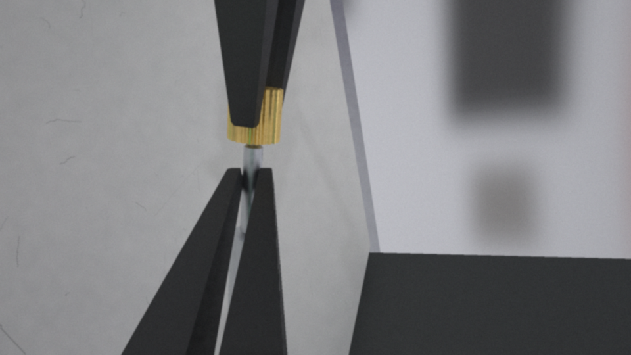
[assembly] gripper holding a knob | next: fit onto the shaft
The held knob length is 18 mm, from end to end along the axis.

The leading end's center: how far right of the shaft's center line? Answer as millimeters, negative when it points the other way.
-0.1
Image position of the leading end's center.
(253, 139)
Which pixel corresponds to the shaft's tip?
(253, 143)
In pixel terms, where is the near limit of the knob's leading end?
(253, 144)
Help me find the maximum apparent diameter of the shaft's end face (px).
14 px
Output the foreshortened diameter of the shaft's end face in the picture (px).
3 px
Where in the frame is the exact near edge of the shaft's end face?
(253, 145)
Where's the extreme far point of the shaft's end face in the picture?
(253, 142)
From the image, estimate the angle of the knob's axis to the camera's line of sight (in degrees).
78.5°
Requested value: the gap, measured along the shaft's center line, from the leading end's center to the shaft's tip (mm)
1.8 mm
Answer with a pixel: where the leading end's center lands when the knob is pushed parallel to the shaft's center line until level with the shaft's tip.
(253, 143)
